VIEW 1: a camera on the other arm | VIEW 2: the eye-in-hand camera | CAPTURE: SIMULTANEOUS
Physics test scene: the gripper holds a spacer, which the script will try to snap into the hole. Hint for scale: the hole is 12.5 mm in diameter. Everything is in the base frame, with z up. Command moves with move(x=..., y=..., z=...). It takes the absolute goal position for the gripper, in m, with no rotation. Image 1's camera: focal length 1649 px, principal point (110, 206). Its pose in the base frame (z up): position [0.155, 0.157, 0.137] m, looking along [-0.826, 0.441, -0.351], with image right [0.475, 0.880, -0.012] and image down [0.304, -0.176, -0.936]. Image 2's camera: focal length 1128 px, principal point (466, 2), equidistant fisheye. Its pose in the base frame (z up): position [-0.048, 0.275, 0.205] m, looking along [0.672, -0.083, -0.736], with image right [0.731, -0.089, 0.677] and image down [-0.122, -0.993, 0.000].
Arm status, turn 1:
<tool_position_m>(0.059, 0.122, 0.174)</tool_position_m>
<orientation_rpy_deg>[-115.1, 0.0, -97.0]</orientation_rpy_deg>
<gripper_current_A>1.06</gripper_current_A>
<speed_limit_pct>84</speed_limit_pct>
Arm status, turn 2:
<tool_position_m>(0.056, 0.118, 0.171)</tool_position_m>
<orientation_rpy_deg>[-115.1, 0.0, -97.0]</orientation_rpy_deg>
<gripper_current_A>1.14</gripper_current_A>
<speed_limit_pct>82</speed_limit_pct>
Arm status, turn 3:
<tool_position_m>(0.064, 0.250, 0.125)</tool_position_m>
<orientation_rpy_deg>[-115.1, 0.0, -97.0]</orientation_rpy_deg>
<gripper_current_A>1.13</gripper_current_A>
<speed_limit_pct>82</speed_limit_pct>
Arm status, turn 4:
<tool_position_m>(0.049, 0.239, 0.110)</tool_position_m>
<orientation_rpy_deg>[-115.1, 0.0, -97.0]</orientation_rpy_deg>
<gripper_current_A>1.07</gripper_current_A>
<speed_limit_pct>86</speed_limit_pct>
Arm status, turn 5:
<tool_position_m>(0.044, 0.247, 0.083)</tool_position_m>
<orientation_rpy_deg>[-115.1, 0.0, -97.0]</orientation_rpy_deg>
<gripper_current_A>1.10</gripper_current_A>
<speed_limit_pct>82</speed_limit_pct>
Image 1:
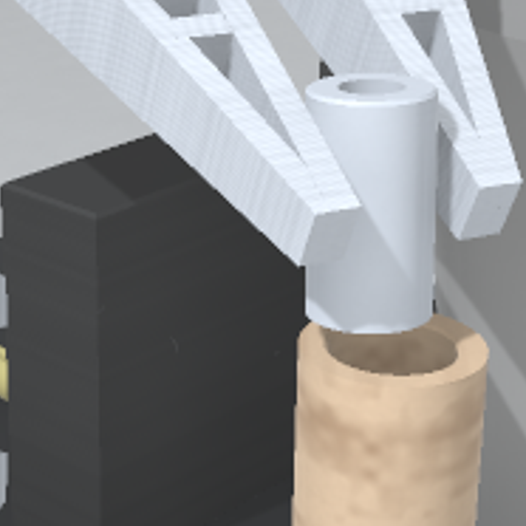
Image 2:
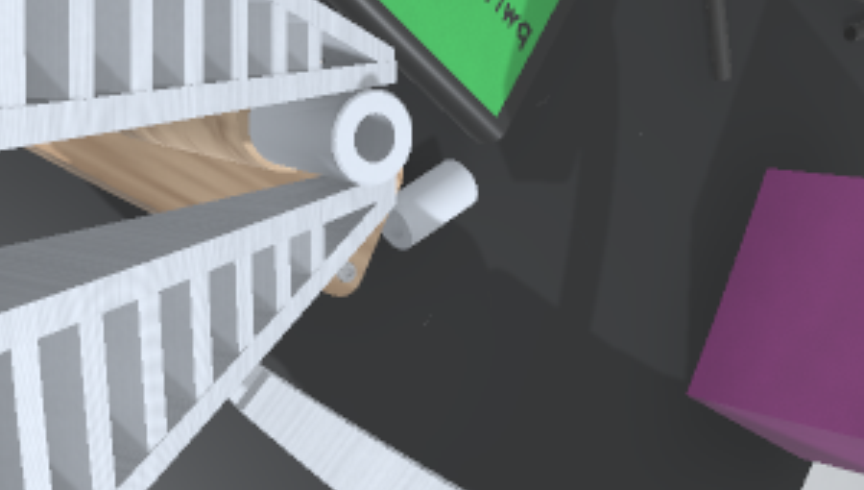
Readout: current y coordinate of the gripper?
0.247 m
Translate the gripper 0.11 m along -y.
move(x=0.044, y=0.137, z=0.083)
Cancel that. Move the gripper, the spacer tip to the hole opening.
move(x=0.047, y=0.248, z=0.080)
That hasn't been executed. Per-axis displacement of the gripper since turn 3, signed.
(-0.020, -0.003, -0.042)
